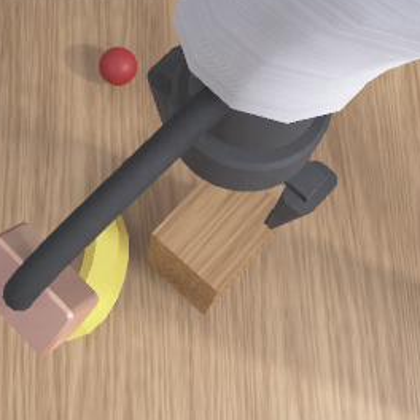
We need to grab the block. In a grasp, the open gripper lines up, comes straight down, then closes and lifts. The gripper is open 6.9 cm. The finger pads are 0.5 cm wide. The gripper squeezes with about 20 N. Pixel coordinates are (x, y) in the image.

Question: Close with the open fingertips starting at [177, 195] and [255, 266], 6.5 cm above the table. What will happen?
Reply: It's held firmly, and lifts cleanly.
